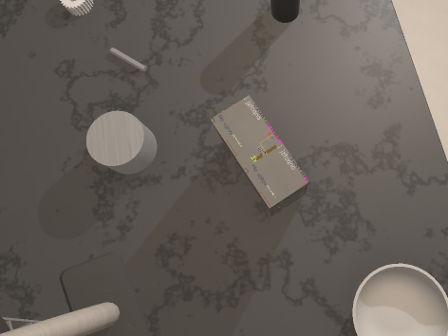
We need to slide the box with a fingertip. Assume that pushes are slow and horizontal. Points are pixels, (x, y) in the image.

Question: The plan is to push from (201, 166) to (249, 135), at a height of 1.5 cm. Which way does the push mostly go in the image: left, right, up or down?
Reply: right

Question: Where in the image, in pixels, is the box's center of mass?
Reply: (261, 159)

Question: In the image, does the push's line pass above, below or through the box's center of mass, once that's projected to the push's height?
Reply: Above it

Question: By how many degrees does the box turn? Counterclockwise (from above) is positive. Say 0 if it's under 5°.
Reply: -36
